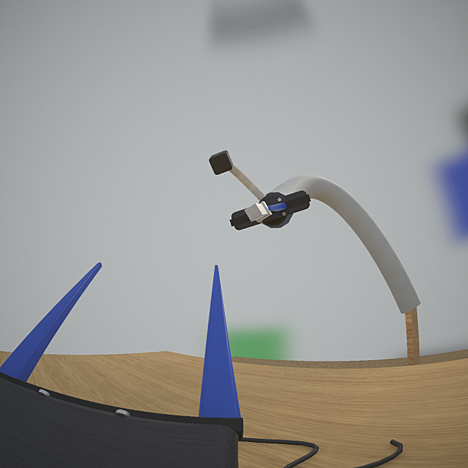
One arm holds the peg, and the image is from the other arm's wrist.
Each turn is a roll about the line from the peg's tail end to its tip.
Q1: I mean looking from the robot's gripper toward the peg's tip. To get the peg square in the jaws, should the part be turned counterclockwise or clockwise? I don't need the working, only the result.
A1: counterclockwise
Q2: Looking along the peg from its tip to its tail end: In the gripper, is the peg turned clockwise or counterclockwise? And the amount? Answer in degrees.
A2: 13.7 degrees counterclockwise
